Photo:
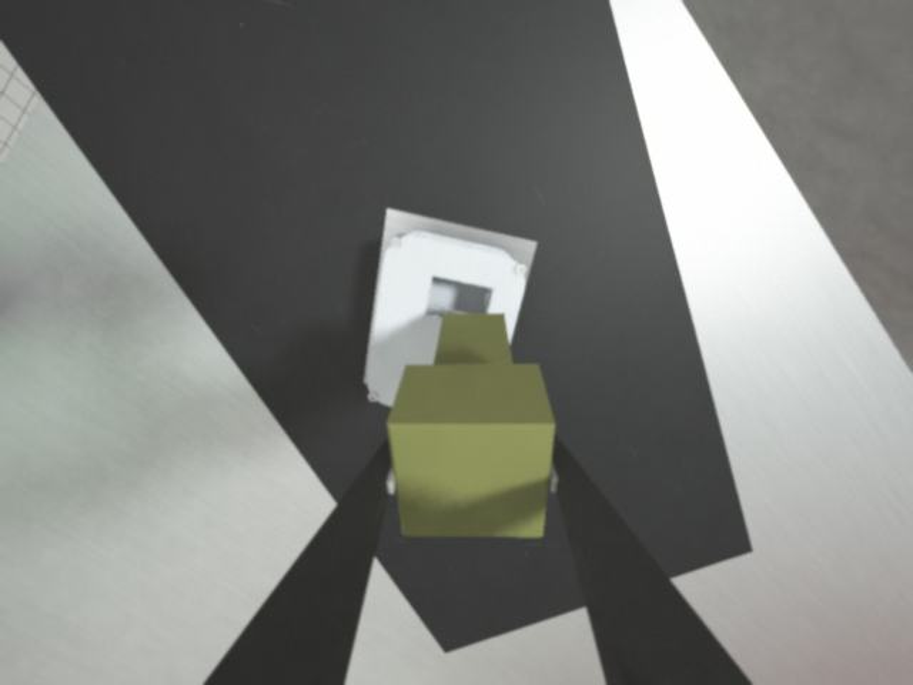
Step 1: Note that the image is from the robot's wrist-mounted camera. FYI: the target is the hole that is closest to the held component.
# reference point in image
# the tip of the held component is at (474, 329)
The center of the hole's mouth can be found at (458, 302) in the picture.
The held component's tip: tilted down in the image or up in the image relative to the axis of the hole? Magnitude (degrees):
7° up

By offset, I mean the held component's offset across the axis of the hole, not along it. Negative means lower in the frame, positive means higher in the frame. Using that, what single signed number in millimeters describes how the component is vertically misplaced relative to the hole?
-11.9 mm

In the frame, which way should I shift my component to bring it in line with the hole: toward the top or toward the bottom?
top

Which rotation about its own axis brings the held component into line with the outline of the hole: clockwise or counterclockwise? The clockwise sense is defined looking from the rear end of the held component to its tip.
clockwise

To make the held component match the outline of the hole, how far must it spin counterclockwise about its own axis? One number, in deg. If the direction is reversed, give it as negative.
-13

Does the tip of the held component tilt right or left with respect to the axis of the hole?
right

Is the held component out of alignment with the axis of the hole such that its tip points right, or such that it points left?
right
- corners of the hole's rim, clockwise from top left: (432, 276), (492, 289), (483, 326), (425, 314)
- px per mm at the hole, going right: 1.6
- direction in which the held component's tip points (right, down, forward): [0.02, -0.47, 0.88]
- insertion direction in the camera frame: [-0.02, -0.35, 0.93]

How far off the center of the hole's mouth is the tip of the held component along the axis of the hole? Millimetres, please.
Hard to tell from nearly end-on: probably 2 to 28 mm. A look from the side would settle it.
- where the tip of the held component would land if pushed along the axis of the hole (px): (473, 320)
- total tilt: 8°
